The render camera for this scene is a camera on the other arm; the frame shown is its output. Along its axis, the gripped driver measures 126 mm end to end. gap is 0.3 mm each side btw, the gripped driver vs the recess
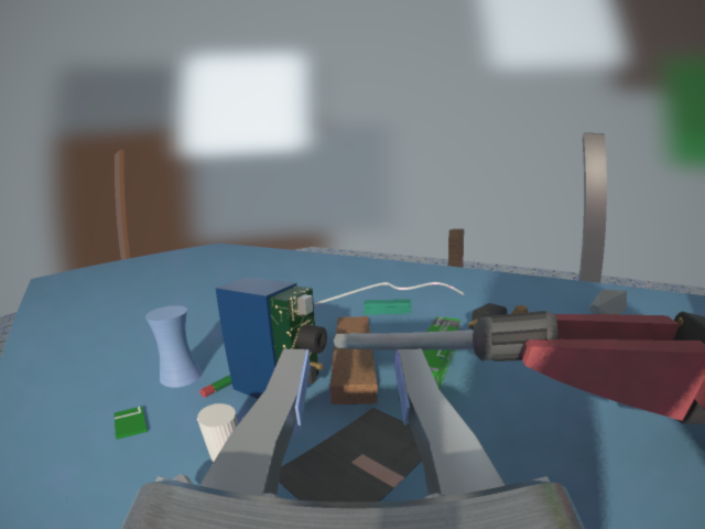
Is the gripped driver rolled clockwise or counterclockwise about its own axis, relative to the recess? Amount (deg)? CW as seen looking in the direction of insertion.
Can't tell exactly from this view: somewhere between 9° clockwise and 25° counterclockwise. A closer look or another angle would help.

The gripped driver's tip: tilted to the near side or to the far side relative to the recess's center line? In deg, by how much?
11° to the far side

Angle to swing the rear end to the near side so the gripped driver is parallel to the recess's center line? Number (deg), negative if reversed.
-11

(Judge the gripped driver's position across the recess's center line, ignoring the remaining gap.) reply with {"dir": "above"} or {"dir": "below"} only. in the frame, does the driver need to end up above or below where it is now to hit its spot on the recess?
{"dir": "below"}

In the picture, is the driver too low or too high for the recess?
It's too high in the picture.

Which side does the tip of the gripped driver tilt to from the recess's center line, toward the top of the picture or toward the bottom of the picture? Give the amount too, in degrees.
7° down

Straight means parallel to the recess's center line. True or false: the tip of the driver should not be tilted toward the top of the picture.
False
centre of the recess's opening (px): [321, 340]
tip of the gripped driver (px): [337, 341]
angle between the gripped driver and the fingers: 23°
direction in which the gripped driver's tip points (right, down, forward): [-0.83, 0.12, 0.54]

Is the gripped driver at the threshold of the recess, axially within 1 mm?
no
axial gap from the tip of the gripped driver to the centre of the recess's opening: 11 mm
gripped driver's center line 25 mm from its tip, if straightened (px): [375, 347]
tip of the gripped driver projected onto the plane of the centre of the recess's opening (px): [321, 338]
